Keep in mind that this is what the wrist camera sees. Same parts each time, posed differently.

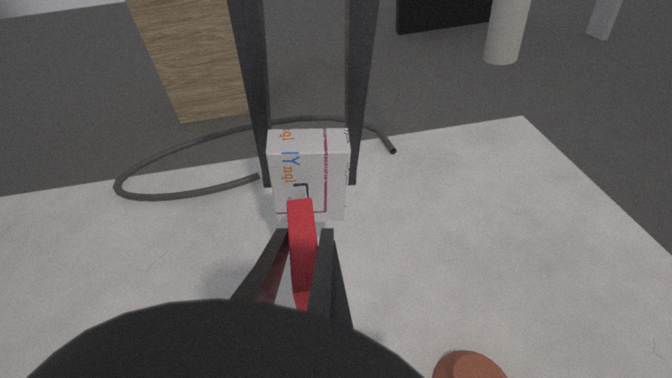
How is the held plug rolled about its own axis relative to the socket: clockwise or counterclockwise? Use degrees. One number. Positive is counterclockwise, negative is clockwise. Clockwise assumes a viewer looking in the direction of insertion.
3

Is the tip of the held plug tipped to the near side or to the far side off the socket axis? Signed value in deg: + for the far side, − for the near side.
1

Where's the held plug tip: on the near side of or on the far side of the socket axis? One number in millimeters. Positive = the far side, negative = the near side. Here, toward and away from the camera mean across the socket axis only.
-7.5

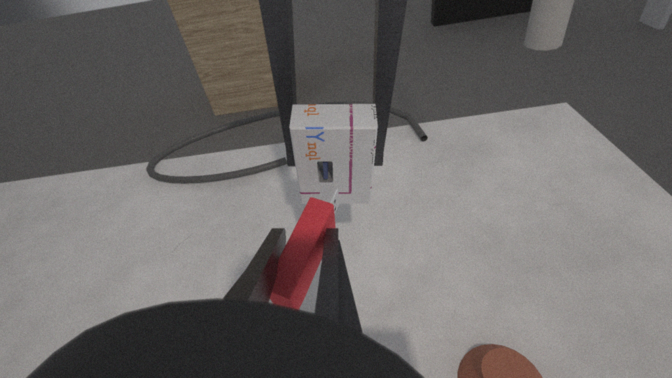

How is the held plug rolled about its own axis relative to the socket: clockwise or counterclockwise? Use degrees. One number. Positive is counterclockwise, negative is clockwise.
0

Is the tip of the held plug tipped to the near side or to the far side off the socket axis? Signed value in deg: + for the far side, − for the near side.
-7

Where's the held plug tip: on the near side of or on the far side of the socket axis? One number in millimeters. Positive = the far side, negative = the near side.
-0.2

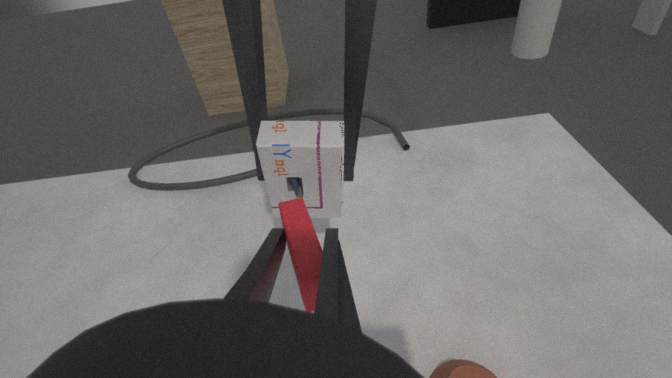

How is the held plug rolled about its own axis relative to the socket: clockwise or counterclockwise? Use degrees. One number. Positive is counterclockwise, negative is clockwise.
1

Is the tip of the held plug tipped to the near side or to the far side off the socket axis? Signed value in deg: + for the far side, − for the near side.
15

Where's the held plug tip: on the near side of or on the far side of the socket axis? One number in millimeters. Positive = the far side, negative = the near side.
2.5

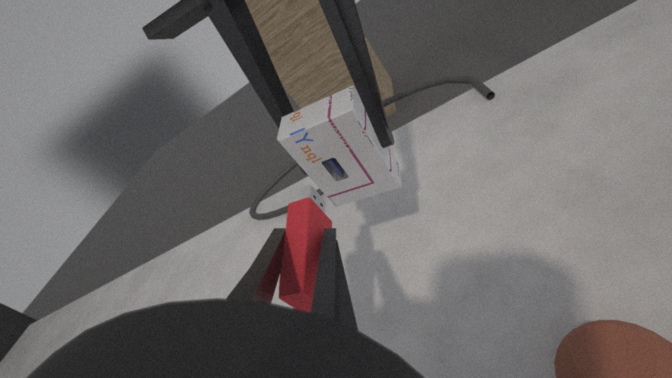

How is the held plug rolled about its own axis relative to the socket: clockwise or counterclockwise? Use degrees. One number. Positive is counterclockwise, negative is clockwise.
-2

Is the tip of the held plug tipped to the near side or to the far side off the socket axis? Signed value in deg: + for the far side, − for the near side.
-1

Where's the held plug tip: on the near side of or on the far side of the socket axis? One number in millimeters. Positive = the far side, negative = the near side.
6.8

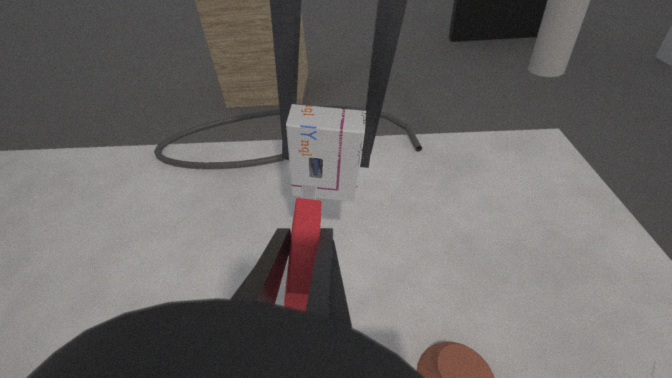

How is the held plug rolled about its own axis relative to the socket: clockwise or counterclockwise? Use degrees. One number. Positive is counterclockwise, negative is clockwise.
-8

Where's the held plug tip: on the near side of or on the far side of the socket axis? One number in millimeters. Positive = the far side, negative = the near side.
-8.1

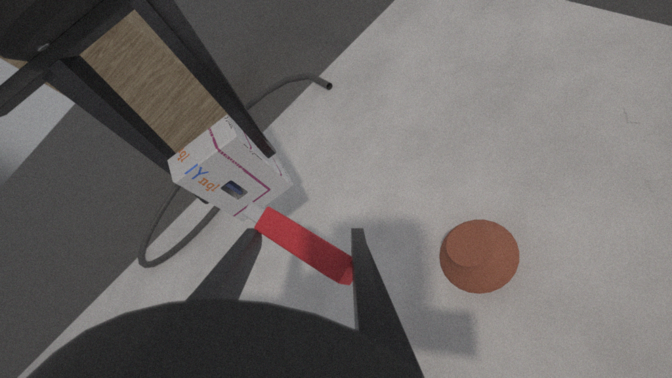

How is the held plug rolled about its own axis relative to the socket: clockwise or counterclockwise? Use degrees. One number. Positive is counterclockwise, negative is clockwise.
0

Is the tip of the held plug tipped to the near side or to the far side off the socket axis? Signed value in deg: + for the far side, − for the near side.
-2

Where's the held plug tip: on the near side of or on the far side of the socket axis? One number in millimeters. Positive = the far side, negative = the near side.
-14.0

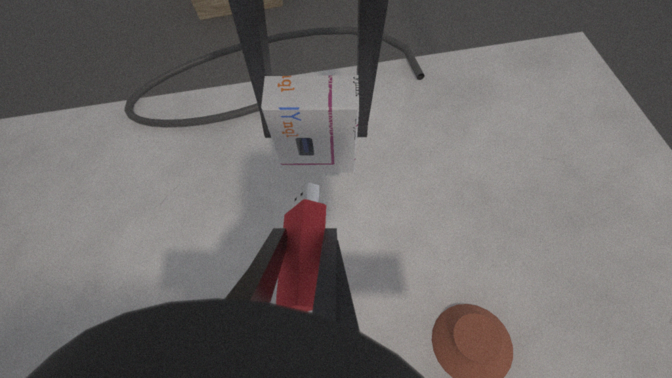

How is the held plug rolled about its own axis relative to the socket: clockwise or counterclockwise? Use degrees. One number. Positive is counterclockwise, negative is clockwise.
-32

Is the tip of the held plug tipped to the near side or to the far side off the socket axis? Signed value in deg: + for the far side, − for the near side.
2

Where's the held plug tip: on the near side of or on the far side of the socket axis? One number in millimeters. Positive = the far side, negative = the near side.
8.4

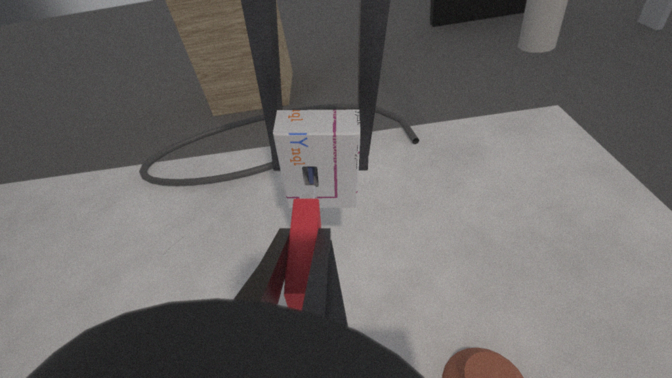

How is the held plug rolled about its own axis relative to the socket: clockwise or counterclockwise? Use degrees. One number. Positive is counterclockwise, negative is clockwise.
0

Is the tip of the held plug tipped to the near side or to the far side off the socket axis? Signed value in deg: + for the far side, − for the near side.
0

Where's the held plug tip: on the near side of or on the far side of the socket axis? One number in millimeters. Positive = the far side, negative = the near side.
0.0
